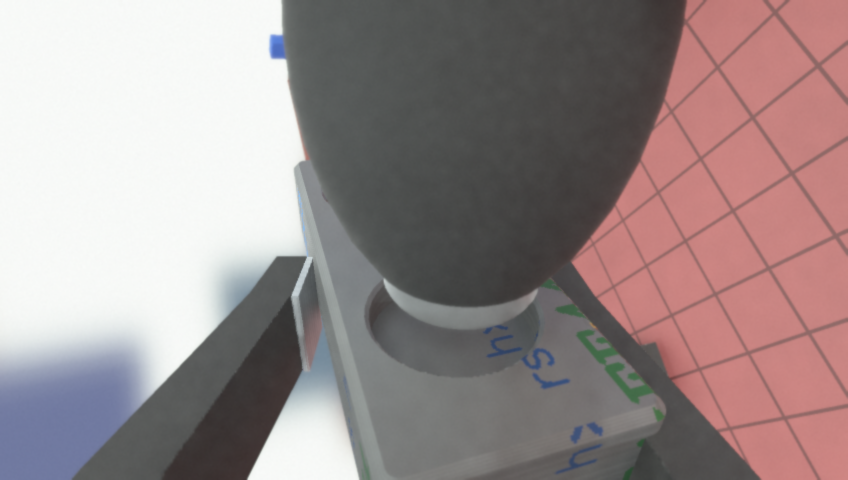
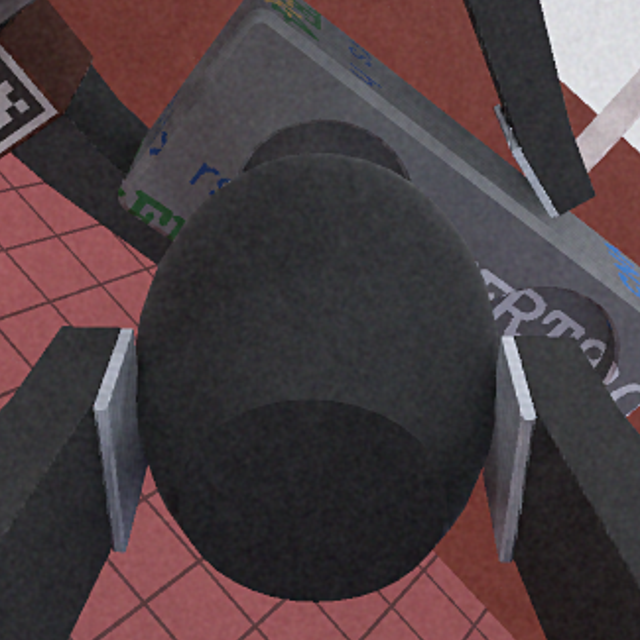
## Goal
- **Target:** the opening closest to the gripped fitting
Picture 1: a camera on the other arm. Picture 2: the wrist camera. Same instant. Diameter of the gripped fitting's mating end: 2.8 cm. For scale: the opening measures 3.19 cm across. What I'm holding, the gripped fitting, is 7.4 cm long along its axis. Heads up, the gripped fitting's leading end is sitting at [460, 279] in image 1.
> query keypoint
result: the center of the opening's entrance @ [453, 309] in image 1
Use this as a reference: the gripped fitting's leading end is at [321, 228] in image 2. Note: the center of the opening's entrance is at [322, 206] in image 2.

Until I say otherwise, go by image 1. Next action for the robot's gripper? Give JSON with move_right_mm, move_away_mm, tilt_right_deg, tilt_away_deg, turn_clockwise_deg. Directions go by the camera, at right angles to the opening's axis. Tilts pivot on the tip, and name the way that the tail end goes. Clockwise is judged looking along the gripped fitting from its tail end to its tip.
{"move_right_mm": -0.8, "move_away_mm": -1.3, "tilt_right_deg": 0, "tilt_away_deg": 1, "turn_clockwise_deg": 0}
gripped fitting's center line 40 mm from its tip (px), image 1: [473, 51]
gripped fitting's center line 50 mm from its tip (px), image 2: [316, 389]
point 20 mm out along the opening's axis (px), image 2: [320, 258]
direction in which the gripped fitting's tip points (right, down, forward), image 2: [0.03, -0.53, 0.85]
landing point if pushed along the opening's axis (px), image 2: [322, 213]
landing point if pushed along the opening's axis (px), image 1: [458, 305]
